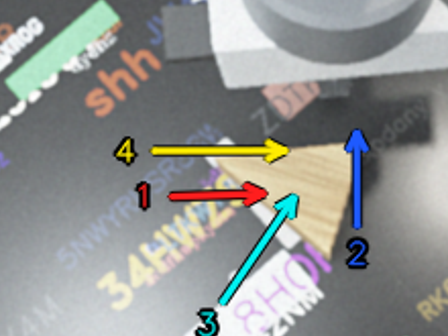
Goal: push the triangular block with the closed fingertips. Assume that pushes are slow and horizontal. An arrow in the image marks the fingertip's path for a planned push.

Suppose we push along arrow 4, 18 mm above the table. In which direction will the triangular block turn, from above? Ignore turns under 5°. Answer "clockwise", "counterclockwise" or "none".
none
